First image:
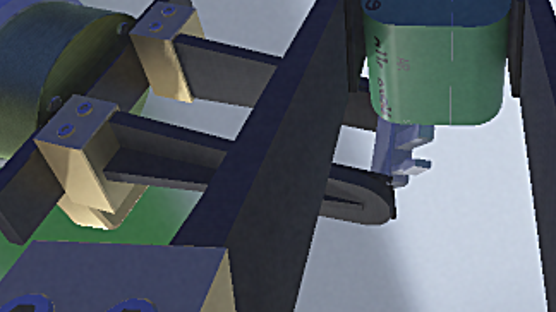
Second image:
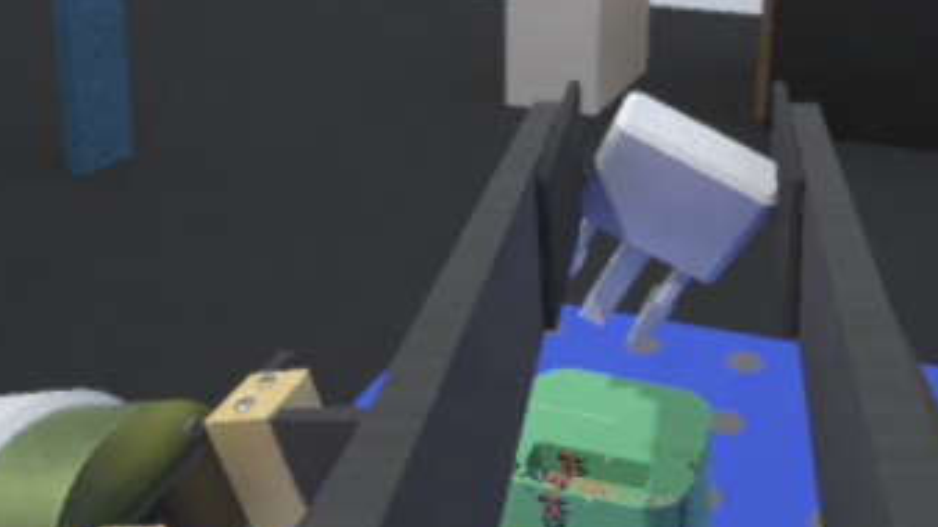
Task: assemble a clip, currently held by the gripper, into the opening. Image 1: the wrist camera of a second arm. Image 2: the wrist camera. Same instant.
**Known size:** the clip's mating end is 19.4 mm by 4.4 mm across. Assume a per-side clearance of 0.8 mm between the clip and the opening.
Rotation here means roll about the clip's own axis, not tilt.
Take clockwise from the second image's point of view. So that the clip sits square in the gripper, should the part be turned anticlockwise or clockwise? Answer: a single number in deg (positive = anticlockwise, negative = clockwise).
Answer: 17
